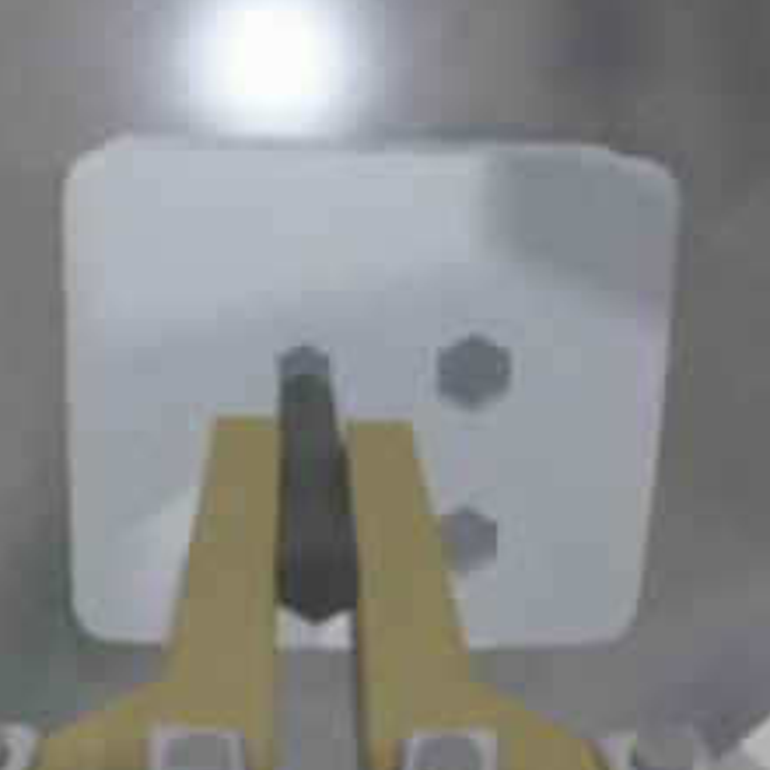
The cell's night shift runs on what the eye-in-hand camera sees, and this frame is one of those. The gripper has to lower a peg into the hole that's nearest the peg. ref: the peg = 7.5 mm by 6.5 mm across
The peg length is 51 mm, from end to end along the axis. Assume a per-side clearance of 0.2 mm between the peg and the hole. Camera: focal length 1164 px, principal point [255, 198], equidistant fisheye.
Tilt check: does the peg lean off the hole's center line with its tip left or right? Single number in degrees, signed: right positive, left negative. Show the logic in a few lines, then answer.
Tip at [305, 400]
50 mm back along its center line: [318, 580]
If it were straight, that would be at [318, 580]
The difference has a component of 0.0 px left
At about 12.43 px/mm, that's 0.0 / 12.43 = 0.0 mm
Its tail end leans asin(0.0 / 50) = 0° that way
Answer: 0
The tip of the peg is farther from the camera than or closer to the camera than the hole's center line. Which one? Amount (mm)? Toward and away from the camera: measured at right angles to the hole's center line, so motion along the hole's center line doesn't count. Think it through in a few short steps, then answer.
Tip at [305, 400], hole at [303, 372]
Gap along the axis ≈ 6.8 mm
Pushed straight in, it lands at [304, 384]
Its miss has a component of 12.2 px farther from the camera
Scale that way ≈ 7.54 px/mm
Offset = 12.2 / 7.54 = 1.6 mm
Answer: 1.6 mm farther
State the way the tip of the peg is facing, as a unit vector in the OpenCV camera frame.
[0.02, -0.12, 0.99]
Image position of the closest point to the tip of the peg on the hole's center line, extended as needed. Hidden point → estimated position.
[305, 387]
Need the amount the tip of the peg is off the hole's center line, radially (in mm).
1.6
